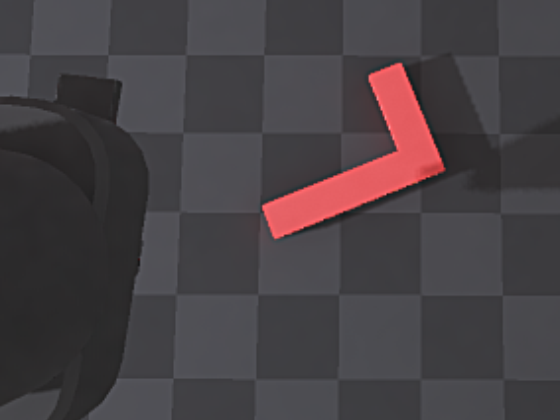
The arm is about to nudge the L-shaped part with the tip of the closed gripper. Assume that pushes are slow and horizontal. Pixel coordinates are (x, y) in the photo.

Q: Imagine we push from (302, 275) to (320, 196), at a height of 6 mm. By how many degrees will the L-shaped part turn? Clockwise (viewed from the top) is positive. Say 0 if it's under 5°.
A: 22
